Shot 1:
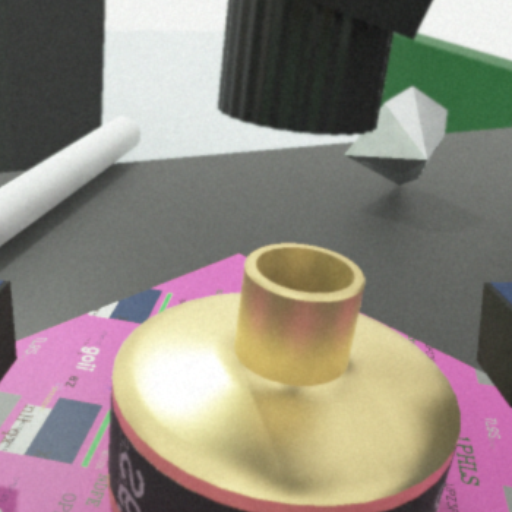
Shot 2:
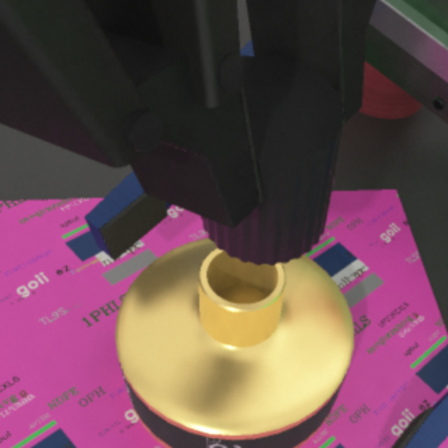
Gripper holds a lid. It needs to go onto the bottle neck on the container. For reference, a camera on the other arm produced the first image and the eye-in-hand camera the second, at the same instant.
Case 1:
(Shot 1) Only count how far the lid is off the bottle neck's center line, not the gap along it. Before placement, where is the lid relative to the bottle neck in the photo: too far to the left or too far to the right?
It's too far to the left.

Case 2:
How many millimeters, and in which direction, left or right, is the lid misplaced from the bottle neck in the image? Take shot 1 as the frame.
5.4 mm, left

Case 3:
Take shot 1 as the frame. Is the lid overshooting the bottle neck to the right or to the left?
left

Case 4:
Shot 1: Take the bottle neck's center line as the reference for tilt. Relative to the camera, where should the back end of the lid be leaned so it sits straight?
Toward the camera

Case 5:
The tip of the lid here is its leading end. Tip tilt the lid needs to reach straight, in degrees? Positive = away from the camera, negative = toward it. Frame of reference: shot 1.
+4°

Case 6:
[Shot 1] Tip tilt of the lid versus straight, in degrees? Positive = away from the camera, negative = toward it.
-4°
